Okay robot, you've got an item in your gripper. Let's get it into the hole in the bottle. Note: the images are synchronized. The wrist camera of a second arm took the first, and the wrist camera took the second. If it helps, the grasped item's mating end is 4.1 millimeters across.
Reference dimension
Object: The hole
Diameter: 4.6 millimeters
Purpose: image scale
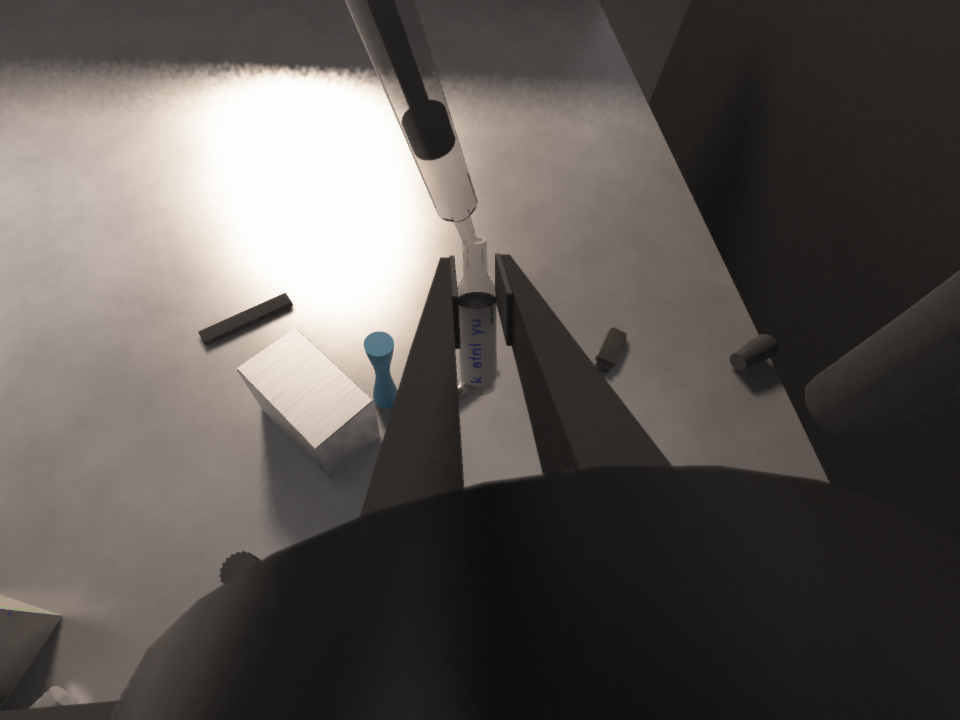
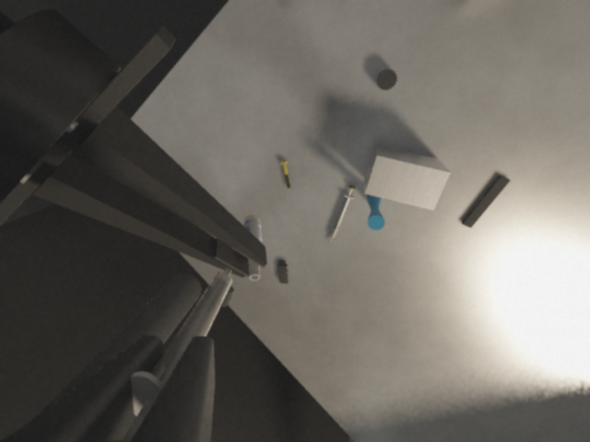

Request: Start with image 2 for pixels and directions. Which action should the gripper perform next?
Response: Swing the item's back end 10° to the right and 33° away from the viewer, pivoting on its leading end. Shift the item 15.3 mm to the right and 20.6 mm away from the viewer. Then push it straight in.
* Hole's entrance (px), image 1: [474, 239]
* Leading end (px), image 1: [469, 240]
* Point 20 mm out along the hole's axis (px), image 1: [472, 166]
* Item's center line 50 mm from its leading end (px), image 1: [389, 23]
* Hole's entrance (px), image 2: [254, 277]
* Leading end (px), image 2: [228, 270]
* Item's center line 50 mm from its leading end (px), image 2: [200, 320]
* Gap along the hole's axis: 8.4 mm
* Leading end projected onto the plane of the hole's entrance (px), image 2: [228, 258]
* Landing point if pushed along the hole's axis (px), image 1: [471, 273]
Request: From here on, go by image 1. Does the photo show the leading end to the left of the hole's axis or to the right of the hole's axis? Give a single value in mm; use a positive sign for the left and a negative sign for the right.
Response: +1.2
